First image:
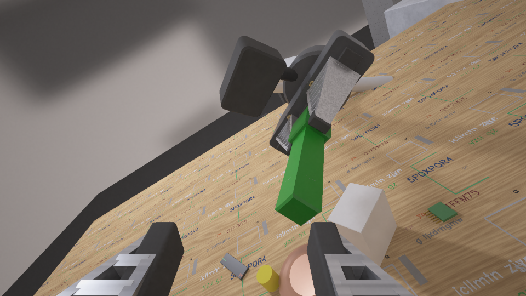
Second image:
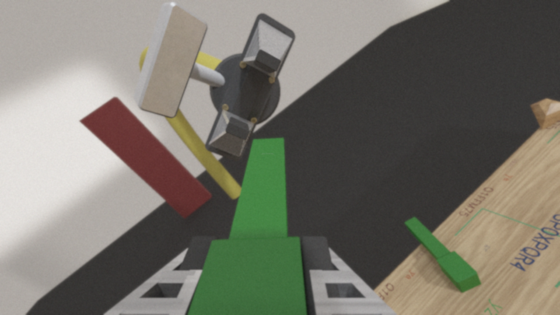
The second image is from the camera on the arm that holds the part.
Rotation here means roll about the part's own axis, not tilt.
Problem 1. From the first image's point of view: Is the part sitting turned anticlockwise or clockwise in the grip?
Clockwise

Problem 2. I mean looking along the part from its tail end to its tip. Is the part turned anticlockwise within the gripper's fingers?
Yes
